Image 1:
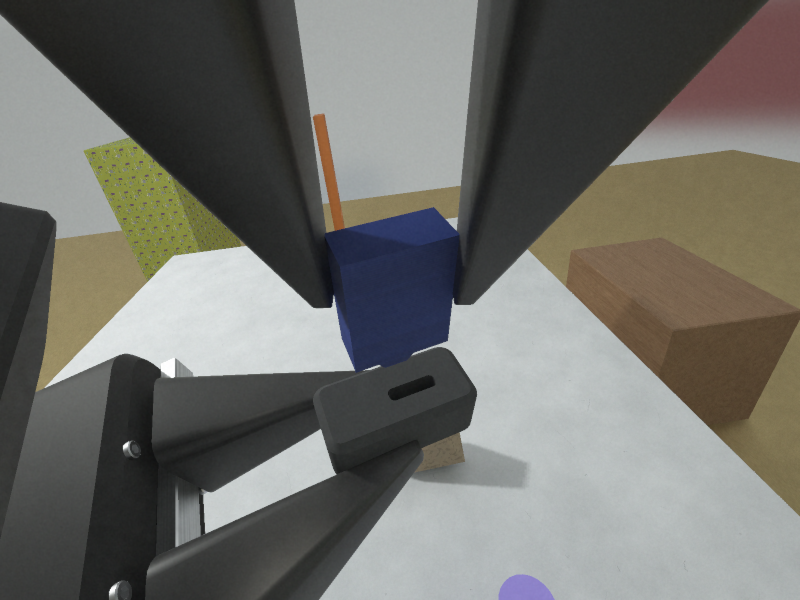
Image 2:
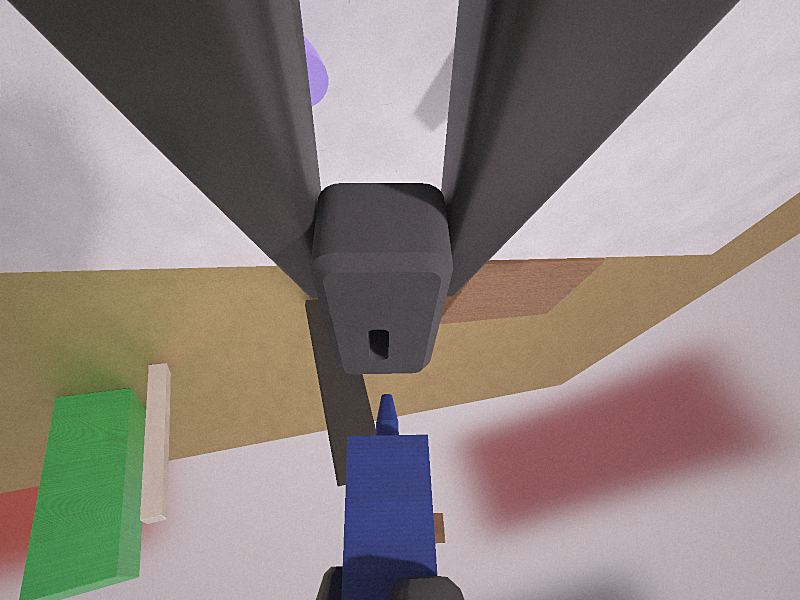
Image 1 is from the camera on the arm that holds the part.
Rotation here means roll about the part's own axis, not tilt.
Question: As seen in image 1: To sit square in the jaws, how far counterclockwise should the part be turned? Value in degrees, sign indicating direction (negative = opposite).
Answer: -21
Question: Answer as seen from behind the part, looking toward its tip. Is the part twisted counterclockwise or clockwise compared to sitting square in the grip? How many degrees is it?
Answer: Counterclockwise, 21 degrees
